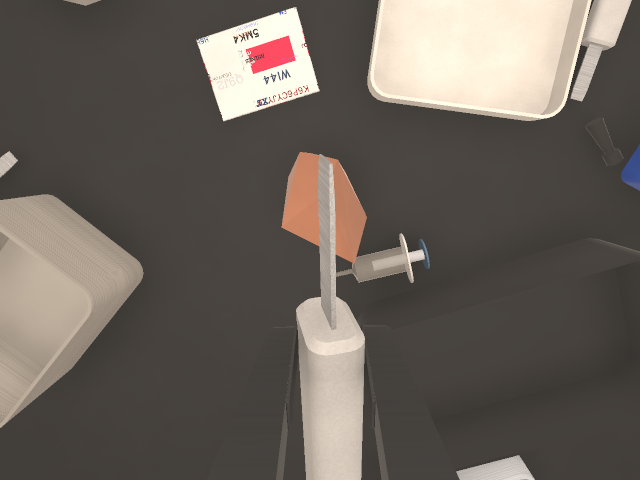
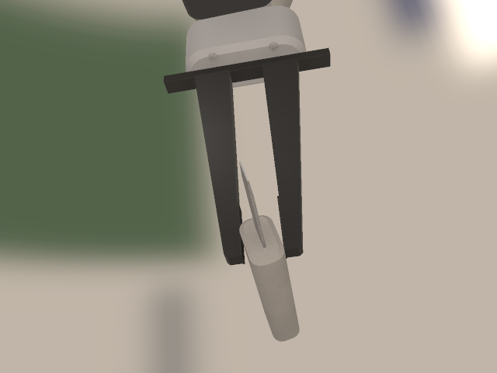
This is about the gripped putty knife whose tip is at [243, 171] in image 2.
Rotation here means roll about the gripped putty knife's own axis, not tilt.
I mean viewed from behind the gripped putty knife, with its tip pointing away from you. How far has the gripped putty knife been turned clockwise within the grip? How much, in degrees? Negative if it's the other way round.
14
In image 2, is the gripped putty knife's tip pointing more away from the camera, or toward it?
toward
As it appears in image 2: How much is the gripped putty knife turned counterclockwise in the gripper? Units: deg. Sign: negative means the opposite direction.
14
